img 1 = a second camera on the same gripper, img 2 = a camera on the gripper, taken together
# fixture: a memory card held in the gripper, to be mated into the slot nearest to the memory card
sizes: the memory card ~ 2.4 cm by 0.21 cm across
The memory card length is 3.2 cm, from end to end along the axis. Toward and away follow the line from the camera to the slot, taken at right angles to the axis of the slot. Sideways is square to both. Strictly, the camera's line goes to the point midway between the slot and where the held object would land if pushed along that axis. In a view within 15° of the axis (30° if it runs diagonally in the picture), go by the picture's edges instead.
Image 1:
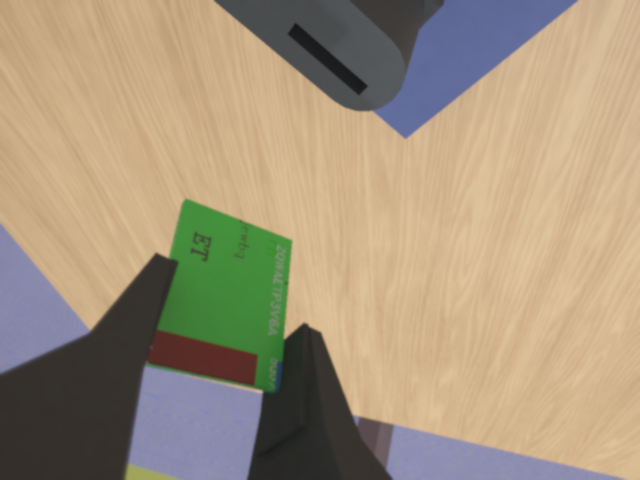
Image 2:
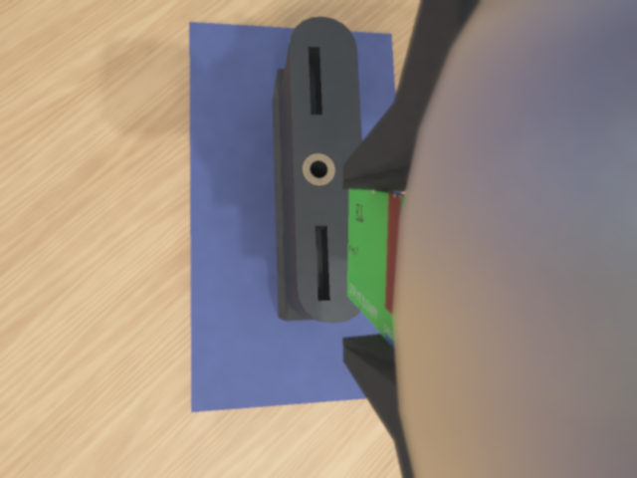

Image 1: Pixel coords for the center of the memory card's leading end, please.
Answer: (240, 221)
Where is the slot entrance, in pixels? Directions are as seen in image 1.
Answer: (328, 60)
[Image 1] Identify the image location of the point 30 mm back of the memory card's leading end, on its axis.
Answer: (216, 367)
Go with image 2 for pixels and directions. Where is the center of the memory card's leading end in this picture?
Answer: (352, 242)
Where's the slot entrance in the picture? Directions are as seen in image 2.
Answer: (322, 262)
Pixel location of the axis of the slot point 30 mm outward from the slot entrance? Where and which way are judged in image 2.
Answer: (340, 254)
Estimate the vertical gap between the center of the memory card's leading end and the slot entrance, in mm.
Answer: 61.5 mm
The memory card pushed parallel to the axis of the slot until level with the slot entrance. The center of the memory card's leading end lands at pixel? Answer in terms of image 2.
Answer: (310, 263)
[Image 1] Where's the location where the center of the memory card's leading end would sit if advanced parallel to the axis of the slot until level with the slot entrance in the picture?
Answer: (320, 70)
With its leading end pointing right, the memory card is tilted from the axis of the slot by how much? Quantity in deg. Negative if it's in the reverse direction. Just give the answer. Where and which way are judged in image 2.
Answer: -1
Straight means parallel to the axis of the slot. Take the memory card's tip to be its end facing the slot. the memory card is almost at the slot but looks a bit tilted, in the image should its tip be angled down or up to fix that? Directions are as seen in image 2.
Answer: its tip should be angled down.
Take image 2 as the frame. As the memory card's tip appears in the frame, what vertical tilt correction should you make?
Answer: Tip tilted down
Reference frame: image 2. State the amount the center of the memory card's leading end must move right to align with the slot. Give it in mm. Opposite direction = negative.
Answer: 4.3
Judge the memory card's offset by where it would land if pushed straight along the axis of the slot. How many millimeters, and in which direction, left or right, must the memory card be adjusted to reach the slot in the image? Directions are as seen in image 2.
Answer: 4.3 mm, right
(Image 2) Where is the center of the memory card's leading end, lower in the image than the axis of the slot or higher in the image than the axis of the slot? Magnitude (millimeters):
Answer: Lower, 0.2 mm
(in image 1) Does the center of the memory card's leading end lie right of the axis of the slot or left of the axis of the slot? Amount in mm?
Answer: Left, 0.8 mm
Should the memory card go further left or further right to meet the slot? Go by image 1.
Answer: right
